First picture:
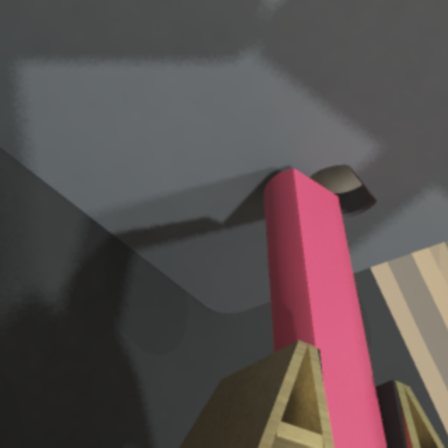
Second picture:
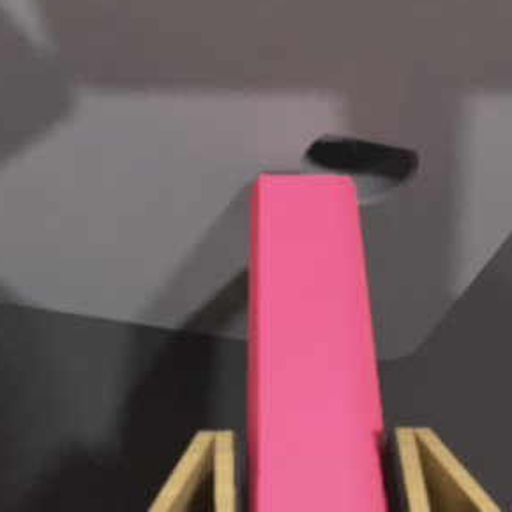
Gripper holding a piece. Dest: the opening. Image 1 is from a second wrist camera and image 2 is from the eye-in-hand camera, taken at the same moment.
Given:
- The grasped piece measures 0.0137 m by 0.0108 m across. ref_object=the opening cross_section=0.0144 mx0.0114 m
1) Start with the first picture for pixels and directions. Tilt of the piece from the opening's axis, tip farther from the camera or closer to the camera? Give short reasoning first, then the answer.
Tip at (300, 193)
30 mm back along its center line: (320, 342)
If it were straight, that would be at (316, 349)
The difference has a component of 6.4 px closer to the camera
At about 3.33 px/mm, that's 6.4 / 3.33 = 1.9 mm
Its tail end leans asin(1.9 / 30) = 4° that way, so its tip points farther from the camera
Answer: farther
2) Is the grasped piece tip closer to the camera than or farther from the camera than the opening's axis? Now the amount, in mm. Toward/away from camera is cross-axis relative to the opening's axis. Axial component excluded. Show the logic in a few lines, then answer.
The first picture: tip at (300, 193), opening at (340, 192)
The second picture: tip at (302, 195), opening at (357, 166)
Let g be the gap along the axis, d the offset away from the first picture's camera, and s the offset to the right in the first picture
s ≈ -7.2 mm
In the first picture it looks -0.9 mm out along the axis: 0.77 g + 0.64 d + 0.03 s = -0.9
In the second picture it looks -7.7 mm across the axis (right is positive): 0.64 d + 0.77 s = -7.7
Solving: g = 1.9 mm, d = -3.4 mm
Answer: closer, 3.4 mm
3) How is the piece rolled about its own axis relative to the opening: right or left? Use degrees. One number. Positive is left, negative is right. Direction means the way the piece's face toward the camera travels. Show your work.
Across its tip, its midline runs from (280, 208) to (321, 176)
Matched to the opening, that would run from (275, 204) to (326, 181)
So it's rolled about 17° left
Answer: 17
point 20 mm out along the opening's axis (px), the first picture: (355, 286)
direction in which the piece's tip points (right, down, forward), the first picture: [-0.02, -0.62, 0.78]
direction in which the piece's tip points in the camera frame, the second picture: [0.05, -0.63, 0.77]
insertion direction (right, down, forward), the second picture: [0.02, -0.68, 0.74]
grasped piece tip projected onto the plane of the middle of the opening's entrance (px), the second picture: (301, 185)
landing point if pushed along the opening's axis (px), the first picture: (300, 186)
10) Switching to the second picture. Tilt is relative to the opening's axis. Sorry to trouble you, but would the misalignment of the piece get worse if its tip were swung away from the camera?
Yes
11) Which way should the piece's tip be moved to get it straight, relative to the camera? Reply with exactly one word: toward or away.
toward
